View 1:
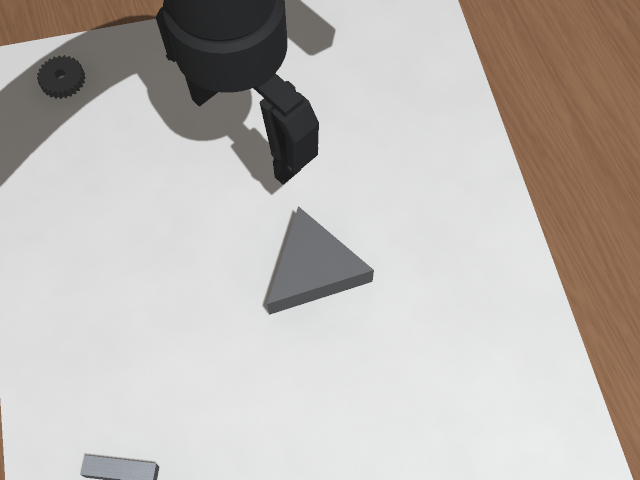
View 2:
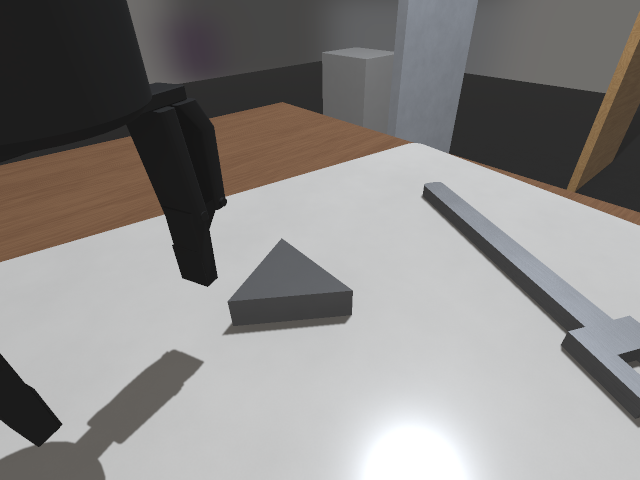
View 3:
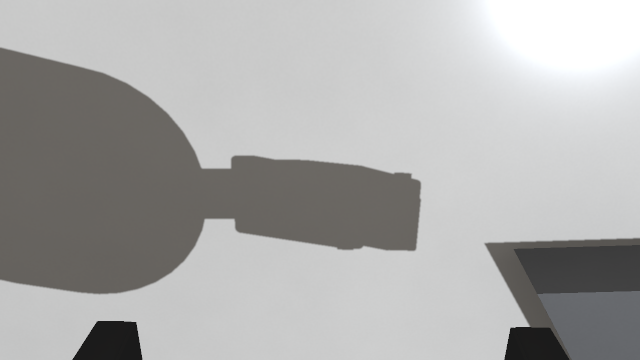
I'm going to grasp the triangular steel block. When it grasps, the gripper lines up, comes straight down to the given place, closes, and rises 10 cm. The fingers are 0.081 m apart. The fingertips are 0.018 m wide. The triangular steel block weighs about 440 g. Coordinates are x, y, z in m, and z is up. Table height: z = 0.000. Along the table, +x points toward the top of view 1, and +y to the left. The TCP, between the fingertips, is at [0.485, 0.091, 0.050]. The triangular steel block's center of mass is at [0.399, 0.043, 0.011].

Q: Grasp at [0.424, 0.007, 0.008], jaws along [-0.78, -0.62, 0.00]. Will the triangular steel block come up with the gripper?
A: No.
